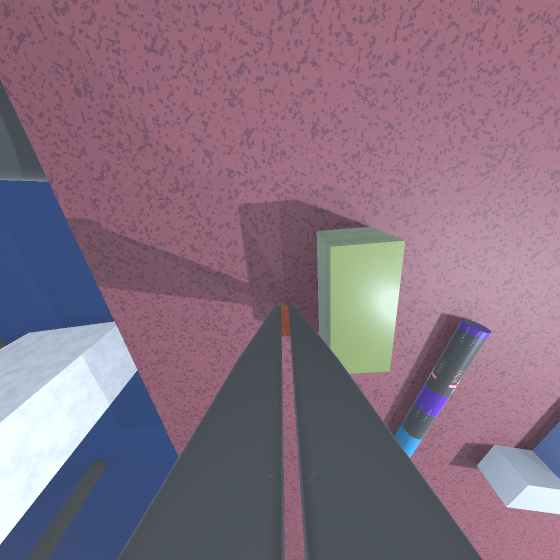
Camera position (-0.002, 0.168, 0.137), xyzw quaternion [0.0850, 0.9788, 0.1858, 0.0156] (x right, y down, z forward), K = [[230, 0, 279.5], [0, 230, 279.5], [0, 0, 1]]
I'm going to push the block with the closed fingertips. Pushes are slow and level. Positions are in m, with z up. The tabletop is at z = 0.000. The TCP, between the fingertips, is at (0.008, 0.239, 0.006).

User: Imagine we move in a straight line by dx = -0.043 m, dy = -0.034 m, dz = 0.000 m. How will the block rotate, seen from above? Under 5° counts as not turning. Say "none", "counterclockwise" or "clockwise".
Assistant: clockwise

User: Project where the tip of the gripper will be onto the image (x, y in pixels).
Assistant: (348, 246)

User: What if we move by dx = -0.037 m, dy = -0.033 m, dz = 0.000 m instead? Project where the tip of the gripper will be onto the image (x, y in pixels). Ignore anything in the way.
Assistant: (337, 249)

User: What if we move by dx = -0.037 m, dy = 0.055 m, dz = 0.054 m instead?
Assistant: (376, 444)

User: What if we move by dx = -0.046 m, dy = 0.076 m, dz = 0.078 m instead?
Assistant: (420, 531)
